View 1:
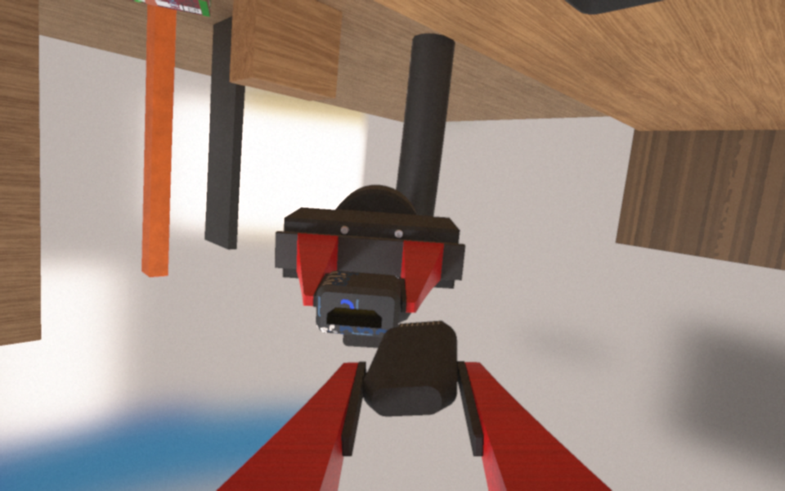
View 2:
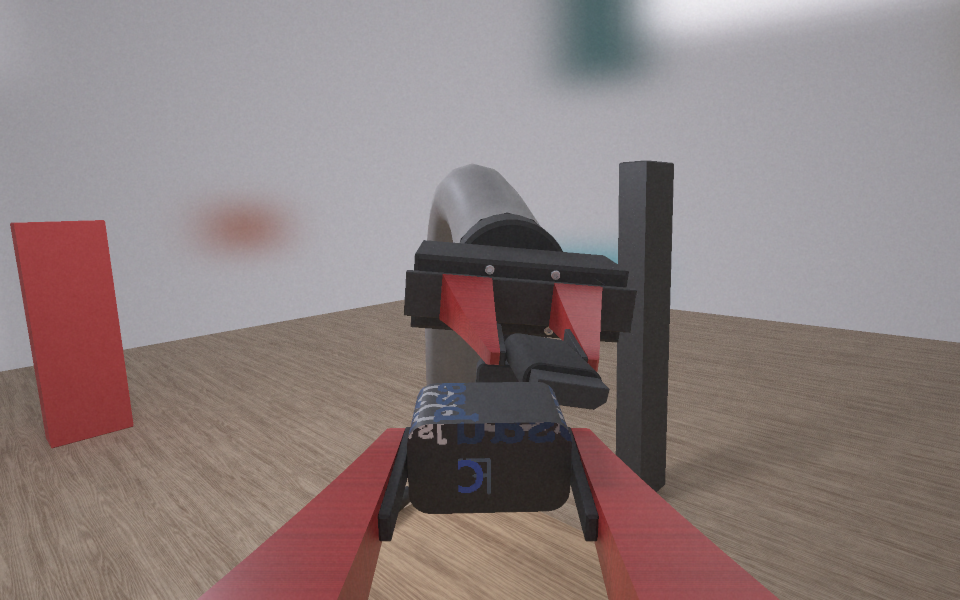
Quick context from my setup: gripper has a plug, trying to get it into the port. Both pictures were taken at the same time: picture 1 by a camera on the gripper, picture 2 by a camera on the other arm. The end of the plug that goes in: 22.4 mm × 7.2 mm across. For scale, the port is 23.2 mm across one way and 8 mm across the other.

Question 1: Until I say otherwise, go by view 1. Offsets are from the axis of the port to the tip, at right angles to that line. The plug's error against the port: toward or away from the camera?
Toward

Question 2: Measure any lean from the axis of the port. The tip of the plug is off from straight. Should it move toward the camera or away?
toward

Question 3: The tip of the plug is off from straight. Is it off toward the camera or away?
away

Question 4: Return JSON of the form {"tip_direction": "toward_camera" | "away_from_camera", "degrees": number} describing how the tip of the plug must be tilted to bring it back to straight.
{"tip_direction": "toward_camera", "degrees": 2}

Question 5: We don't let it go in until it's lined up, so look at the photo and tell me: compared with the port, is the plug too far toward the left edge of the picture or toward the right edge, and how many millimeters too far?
Toward the right edge, 27 mm

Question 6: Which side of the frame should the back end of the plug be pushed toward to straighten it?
Right

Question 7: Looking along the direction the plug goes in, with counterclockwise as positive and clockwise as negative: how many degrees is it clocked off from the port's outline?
11°
